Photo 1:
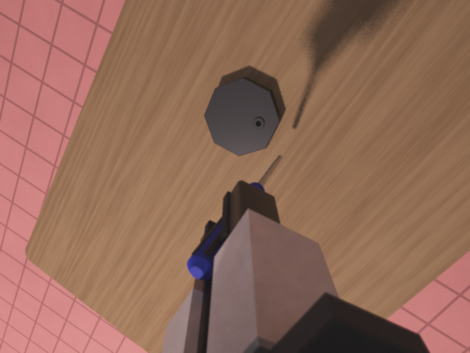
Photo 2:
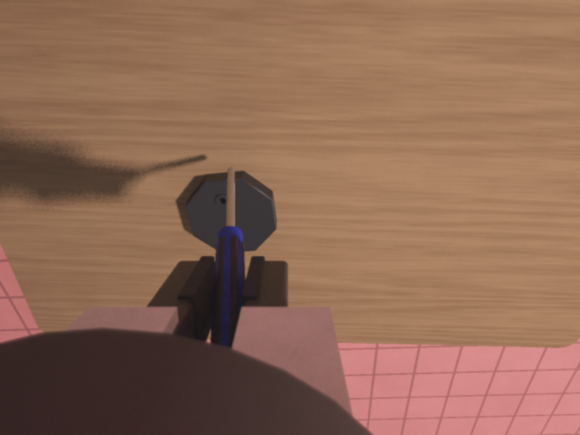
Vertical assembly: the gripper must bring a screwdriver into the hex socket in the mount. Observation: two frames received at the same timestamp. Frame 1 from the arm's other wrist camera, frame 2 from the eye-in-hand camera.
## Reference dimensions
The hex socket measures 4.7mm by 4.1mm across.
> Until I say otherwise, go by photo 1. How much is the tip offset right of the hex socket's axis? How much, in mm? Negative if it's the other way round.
19.5
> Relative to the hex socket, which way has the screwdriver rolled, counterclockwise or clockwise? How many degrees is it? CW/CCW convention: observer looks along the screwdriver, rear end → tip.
Hard to tell from this view: somewhere between 4 deg clockwise and 37 deg counterclockwise. I'd look again from closer, or from another side.
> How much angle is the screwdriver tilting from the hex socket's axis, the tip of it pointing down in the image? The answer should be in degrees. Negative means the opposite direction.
-5
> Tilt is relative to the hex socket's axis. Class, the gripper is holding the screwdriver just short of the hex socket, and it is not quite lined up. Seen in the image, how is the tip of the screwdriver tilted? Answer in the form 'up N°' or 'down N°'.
up 5°
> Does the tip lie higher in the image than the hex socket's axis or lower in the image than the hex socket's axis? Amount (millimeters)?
Lower, 22.6 mm
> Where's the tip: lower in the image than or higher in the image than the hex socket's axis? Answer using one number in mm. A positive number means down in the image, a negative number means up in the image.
22.6
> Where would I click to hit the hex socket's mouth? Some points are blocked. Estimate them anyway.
(258, 123)
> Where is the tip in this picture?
(280, 157)
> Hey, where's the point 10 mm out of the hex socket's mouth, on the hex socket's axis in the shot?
(255, 125)
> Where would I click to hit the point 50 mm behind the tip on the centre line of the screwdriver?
(261, 182)
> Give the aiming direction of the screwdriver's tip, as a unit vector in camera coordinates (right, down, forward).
[0.35, -0.36, 0.87]
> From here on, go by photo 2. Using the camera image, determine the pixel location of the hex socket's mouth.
(222, 201)
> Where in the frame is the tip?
(231, 169)
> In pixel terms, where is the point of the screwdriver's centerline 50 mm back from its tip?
(230, 218)
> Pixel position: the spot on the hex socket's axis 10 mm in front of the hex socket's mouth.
(219, 209)
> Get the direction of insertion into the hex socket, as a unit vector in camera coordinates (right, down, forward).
[0.00, -0.54, 0.84]
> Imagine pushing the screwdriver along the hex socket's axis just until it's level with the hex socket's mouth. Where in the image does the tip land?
(233, 160)
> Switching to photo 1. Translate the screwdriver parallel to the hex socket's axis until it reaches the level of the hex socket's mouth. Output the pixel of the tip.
(282, 153)
